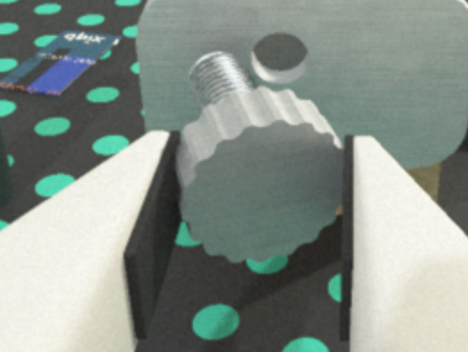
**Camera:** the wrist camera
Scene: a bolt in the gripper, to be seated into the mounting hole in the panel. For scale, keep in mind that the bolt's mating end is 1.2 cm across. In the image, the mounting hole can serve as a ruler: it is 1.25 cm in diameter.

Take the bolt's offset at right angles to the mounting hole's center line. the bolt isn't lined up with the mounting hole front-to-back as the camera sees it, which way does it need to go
forward, toward the camera
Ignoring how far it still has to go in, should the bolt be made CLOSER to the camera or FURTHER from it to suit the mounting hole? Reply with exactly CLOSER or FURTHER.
CLOSER
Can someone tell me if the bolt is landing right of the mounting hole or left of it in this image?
It's landing left of it.
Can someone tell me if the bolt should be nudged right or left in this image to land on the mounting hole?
It should be nudged right.
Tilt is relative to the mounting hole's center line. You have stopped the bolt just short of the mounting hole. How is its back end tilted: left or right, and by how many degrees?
Right, 16°
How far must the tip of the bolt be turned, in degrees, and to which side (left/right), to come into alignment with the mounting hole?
16 degrees, right
